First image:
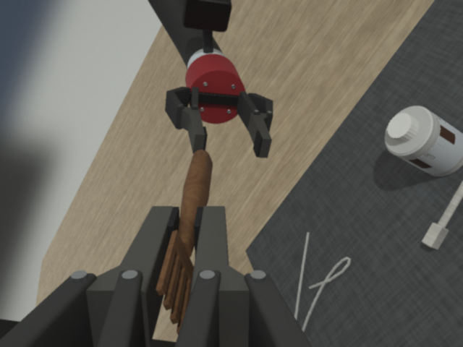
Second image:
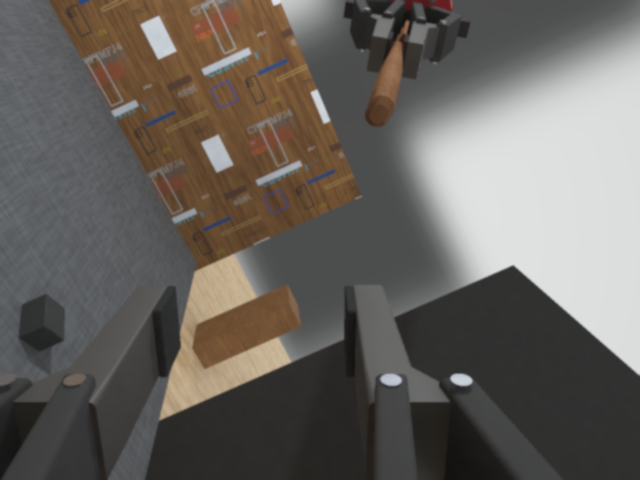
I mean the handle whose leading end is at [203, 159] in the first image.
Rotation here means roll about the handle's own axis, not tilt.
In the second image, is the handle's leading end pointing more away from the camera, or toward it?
toward
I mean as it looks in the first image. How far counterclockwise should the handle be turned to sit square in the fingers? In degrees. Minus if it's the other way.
-20
